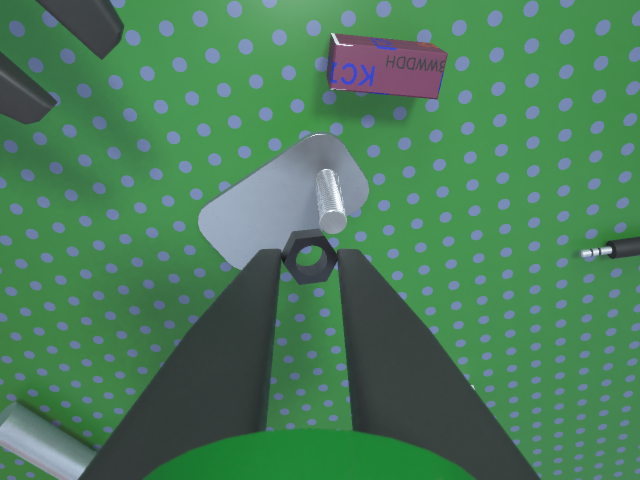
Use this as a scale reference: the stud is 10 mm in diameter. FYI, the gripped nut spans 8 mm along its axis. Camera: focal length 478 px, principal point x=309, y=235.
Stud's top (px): x=333, y=222
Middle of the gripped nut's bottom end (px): x=307, y=251
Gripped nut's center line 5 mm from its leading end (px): x=309, y=257
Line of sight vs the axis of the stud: 28.7 degrees
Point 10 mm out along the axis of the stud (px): x=335, y=237
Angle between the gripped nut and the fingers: 14.4 degrees
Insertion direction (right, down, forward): [-0.02, -0.50, 0.87]
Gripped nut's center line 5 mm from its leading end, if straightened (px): x=307, y=259
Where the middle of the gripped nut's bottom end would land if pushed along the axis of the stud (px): x=306, y=239
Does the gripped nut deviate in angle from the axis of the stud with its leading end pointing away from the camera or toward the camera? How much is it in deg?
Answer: Away, 11.1 degrees
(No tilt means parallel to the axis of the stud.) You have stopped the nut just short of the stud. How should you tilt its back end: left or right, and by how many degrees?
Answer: Left, 10.1°
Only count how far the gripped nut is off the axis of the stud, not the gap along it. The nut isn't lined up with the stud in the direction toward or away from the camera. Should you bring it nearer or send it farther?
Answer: Nearer
